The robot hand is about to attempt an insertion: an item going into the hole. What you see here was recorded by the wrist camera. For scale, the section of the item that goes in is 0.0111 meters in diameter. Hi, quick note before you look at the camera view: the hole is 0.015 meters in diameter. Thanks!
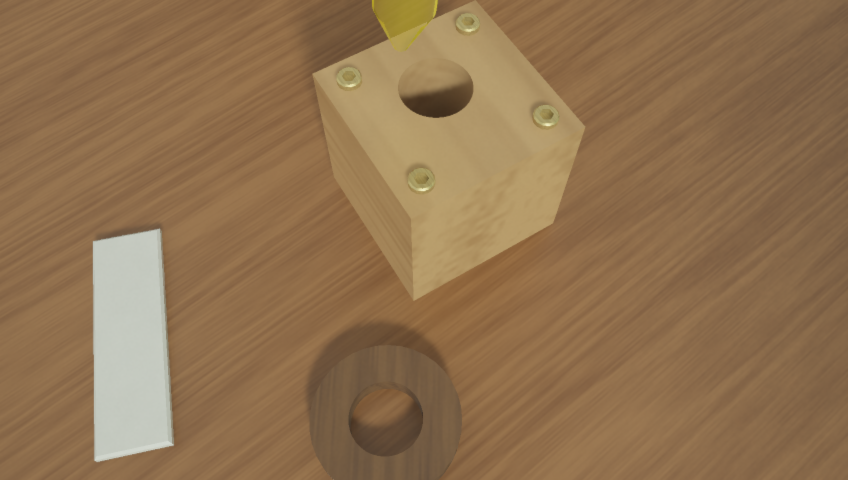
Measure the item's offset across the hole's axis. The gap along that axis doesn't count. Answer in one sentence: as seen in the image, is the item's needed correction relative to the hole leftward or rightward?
Its needed correction is rightward.
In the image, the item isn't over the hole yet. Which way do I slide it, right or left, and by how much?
Right, 6.6 mm
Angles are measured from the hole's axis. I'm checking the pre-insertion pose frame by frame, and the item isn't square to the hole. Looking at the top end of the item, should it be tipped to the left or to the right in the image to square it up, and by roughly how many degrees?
To the left, about 5°
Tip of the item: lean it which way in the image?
Right
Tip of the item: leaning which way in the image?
Left
